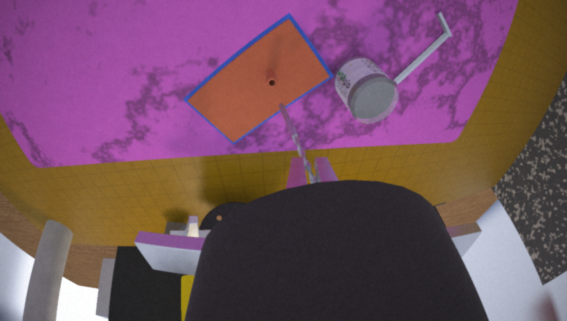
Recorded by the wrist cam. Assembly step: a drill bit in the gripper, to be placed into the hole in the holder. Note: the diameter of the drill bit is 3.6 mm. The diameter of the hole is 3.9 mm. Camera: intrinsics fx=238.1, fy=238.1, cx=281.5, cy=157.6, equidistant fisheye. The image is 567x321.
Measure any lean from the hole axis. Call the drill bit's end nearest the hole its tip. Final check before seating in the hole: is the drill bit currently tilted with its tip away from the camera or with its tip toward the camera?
It is tilted with its tip 13° toward the camera.
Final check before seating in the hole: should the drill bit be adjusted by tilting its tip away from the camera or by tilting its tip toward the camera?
It should be adjusted by tilting its tip 13° away from the camera.
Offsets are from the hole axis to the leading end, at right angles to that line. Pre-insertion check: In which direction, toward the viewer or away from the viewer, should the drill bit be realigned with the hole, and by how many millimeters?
Toward the viewer, 14.3 mm
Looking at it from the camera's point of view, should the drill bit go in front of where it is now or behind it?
front
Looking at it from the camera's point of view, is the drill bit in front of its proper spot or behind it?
behind
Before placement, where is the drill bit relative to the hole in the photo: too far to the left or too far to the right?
It's too far to the right.
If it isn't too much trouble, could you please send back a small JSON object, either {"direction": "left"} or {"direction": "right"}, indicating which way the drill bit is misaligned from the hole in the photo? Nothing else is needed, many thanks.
{"direction": "right"}
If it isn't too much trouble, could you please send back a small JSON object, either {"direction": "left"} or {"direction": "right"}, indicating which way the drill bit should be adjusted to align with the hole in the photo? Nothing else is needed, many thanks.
{"direction": "left"}
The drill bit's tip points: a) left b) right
a
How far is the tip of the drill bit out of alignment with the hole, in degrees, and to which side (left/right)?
9 degrees, left
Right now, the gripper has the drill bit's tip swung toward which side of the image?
Left
